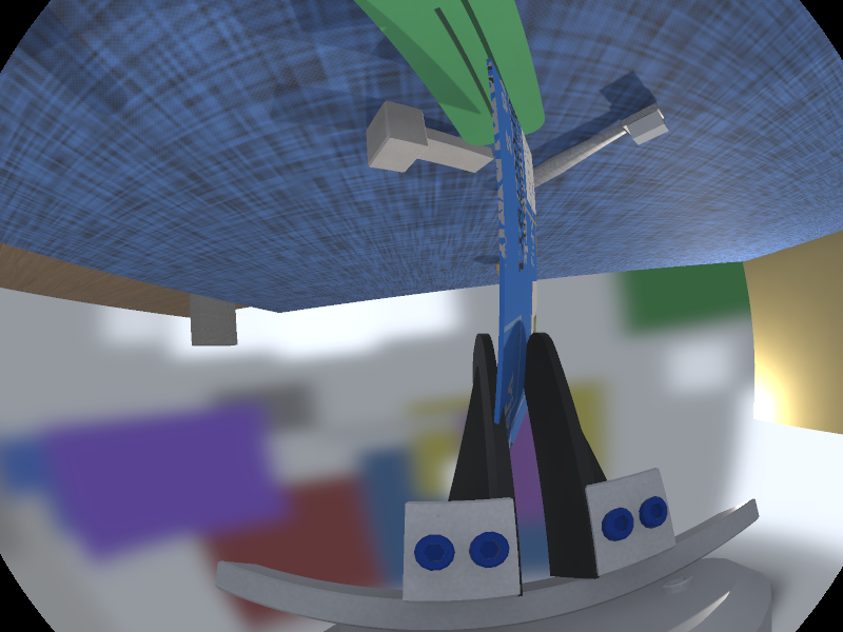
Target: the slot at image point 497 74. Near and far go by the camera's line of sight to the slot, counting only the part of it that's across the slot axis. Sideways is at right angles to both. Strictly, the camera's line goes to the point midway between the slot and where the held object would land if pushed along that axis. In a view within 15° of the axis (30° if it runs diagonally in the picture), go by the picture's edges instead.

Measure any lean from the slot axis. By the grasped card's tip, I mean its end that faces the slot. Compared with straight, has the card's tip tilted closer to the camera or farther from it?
Closer to the camera.
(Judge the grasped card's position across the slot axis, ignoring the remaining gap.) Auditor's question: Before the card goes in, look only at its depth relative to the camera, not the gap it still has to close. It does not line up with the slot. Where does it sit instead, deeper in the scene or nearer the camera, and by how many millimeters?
Deeper in the scene, 6 mm
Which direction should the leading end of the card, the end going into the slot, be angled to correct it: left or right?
left
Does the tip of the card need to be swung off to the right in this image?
No.
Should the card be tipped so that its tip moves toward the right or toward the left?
Its tip should move toward the left.
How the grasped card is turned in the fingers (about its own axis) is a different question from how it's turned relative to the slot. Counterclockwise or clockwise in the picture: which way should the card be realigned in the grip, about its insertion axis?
clockwise
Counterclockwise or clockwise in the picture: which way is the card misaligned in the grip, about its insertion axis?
counterclockwise
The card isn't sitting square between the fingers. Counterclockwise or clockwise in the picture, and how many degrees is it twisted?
Counterclockwise, 26°
